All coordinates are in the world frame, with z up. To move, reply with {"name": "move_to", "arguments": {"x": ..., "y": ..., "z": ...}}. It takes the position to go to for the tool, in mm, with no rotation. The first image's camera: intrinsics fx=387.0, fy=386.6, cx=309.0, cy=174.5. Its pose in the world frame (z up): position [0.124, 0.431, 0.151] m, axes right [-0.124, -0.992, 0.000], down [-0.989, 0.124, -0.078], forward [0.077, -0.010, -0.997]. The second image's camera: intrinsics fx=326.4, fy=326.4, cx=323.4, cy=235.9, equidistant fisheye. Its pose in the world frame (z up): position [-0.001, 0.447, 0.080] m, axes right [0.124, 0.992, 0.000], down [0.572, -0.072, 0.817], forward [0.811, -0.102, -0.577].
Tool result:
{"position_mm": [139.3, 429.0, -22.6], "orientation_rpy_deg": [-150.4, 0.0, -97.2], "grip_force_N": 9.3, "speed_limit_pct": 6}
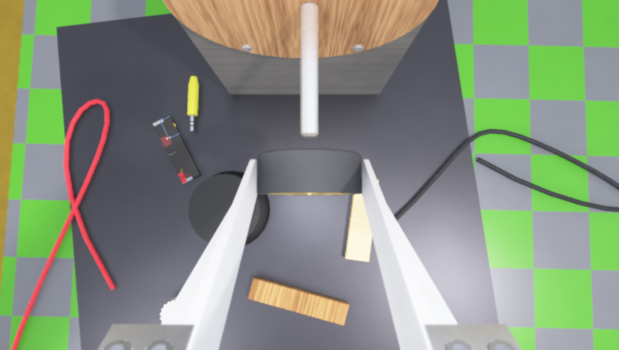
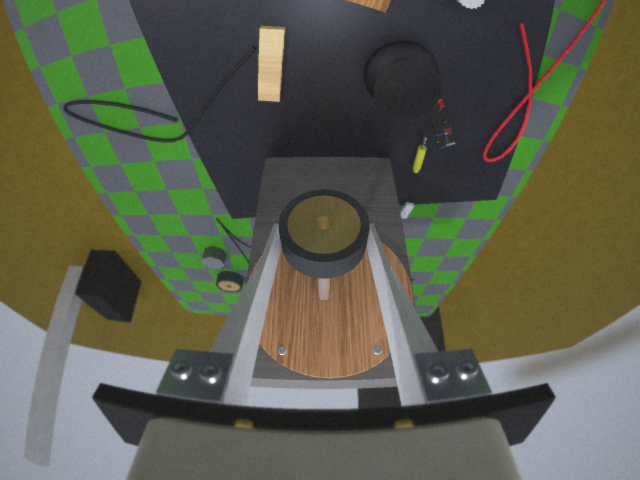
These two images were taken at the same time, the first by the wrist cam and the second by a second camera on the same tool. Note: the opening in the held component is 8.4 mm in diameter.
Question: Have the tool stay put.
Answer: {"name": "move_to", "arguments": {"x": 139.3, "y": 429.0, "z": -22.6}}
